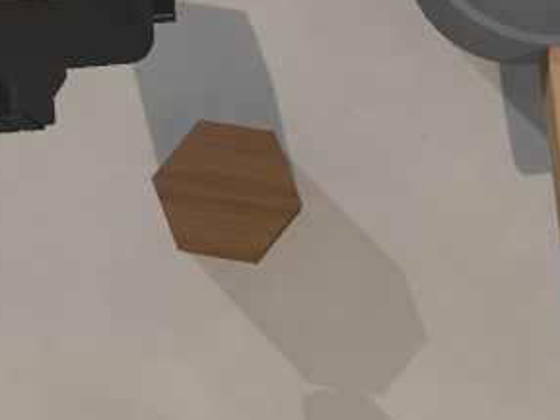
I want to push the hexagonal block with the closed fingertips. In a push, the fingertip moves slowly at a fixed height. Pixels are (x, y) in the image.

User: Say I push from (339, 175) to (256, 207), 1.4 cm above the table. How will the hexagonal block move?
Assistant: It slides, and turns clockwise by about 20° (seen from above).
